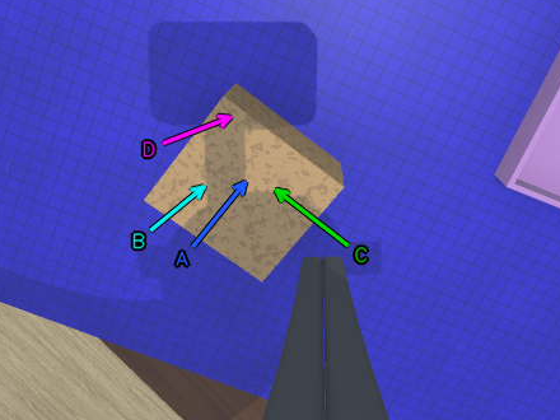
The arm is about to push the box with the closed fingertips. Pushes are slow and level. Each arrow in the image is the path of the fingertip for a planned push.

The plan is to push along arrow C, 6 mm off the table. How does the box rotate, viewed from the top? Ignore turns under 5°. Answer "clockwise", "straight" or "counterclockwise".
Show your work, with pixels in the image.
The push goes from (347, 244) to (276, 190).
In the image, it goes mostly left.
The center of mass is at (248, 180). Projected to the push's height, it's at (252, 171).
The push's line passes through the center of mass.
Pushing left, through the center of mass, slides it with almost no turn.
Answer: straight
